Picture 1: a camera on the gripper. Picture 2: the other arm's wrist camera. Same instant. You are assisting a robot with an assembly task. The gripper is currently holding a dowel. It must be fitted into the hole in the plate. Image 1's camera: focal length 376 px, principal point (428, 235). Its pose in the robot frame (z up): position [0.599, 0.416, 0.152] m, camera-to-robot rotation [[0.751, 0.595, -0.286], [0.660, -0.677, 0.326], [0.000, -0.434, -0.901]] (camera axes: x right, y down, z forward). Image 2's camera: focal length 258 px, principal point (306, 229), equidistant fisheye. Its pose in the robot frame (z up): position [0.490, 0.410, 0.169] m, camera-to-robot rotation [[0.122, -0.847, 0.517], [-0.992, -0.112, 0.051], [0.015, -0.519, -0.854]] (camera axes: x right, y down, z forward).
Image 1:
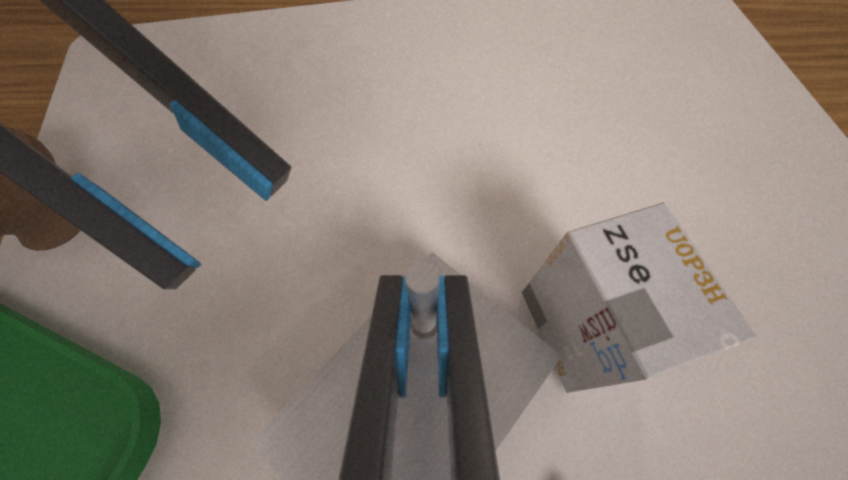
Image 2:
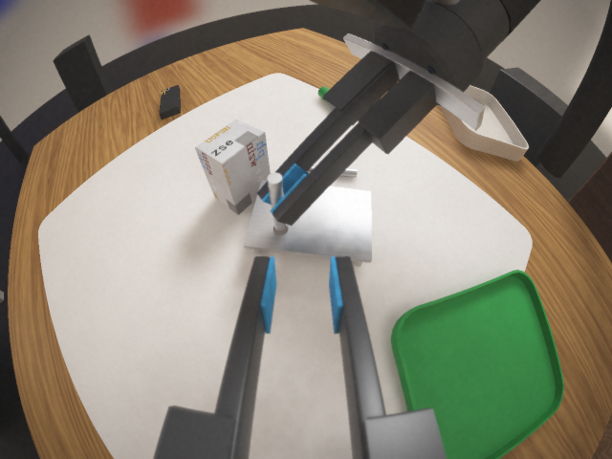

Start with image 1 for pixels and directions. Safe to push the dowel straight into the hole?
Yes. It's lined up and straight, so push it straight in.
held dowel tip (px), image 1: (424, 321)
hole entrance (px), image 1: (424, 324)
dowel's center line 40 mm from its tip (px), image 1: (422, 285)
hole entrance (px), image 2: (280, 228)
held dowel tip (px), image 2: (280, 225)
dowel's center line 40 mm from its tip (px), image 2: (275, 186)
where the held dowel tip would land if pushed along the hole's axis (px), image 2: (280, 228)
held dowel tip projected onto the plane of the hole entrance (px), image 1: (424, 323)
